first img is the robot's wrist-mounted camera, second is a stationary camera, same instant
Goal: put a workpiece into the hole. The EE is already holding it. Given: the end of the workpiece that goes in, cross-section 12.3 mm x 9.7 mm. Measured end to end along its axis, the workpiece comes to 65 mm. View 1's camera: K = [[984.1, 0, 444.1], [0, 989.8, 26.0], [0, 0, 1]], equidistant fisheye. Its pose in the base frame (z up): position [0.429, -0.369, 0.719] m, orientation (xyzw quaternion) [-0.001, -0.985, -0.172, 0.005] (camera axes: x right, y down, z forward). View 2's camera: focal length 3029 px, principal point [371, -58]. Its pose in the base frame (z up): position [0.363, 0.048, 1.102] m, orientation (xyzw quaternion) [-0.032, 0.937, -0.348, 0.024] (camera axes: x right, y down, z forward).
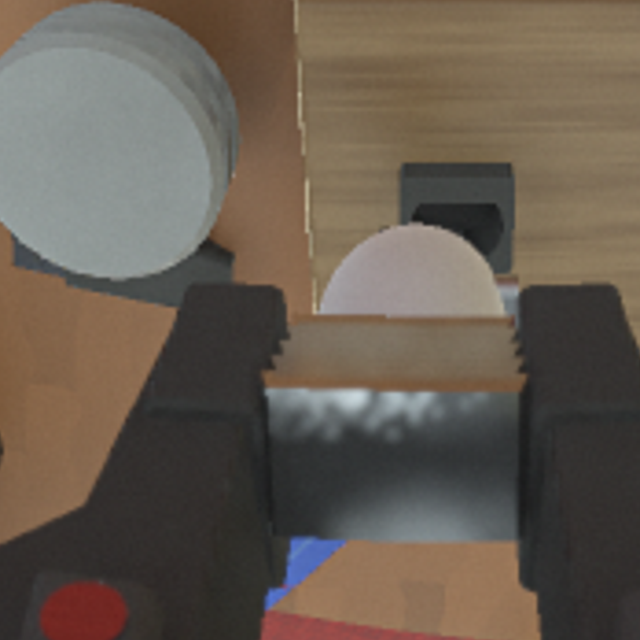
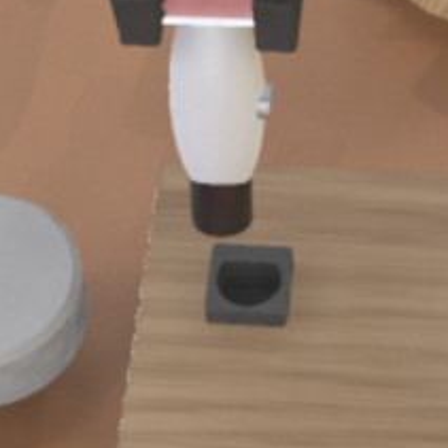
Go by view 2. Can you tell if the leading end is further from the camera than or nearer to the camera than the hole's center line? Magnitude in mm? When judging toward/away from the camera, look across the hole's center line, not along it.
further, 5 mm

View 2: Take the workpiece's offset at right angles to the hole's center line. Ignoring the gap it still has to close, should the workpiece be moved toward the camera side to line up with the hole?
Yes

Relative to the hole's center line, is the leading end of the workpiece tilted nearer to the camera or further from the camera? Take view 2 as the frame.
nearer

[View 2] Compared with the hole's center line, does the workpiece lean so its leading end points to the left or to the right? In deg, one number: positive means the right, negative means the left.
-3

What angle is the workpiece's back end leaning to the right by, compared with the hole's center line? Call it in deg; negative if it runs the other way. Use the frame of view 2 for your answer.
3

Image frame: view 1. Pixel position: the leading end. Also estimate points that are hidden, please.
[420, 252]

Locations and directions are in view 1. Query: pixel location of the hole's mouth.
[457, 227]

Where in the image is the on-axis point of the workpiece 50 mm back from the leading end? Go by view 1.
[403, 391]

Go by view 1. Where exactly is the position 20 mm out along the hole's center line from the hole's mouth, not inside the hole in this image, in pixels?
[460, 310]

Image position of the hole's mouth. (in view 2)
[248, 278]

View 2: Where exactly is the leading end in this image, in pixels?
[222, 220]

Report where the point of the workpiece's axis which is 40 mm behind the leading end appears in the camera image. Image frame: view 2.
[215, 48]

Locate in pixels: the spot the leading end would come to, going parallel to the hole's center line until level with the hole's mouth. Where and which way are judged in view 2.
[226, 259]

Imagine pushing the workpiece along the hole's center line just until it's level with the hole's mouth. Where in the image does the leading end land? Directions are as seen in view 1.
[421, 201]
